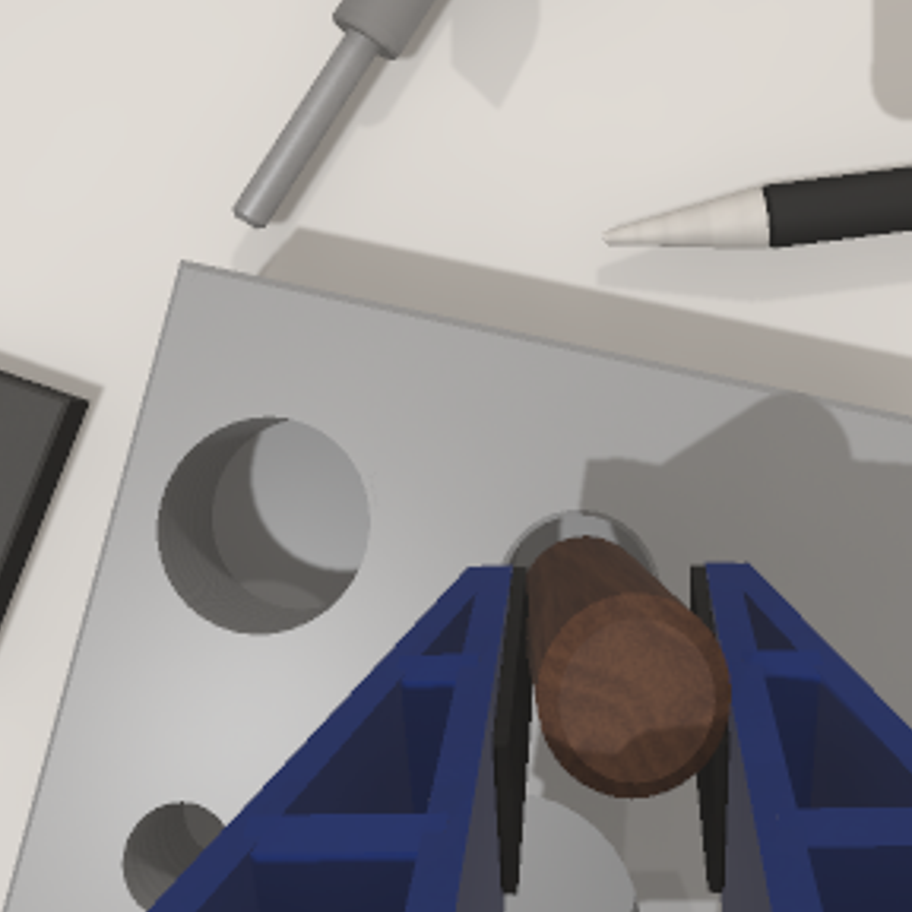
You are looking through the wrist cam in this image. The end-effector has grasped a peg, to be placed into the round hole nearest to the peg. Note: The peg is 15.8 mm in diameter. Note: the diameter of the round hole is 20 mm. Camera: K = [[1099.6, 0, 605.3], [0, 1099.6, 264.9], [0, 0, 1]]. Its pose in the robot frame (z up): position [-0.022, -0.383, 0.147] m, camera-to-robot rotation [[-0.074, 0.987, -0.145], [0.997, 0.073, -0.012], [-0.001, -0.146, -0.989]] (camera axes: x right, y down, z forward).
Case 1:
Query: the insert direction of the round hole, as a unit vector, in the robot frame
[0.00, 0.00, -1.00]
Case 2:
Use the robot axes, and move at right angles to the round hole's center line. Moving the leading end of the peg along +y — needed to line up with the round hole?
no
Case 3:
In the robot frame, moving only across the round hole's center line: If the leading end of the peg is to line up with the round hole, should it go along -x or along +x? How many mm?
0 mm
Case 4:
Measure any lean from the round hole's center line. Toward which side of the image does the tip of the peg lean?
Left
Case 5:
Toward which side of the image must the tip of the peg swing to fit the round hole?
Right
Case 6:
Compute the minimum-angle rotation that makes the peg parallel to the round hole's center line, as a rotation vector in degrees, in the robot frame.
[6, 0, 0]
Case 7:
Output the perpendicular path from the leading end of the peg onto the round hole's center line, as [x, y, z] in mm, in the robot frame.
[0.5, -0.8, 0.0]
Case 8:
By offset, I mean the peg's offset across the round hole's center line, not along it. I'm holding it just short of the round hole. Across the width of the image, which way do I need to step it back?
To the left.
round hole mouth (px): (578, 594)
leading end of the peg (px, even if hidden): (583, 599)
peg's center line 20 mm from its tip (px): (599, 630)
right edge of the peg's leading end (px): (633, 599)
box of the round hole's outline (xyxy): [501, 516, 654, 673]
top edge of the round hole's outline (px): (578, 515)
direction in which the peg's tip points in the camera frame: [-0.11, 0.14, 0.98]
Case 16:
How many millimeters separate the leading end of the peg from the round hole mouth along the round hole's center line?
Unclear from nearly end-on: probably 0 to 16 mm. A look from the side would help.
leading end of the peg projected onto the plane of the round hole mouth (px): (584, 590)
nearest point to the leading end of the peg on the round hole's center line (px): (576, 603)
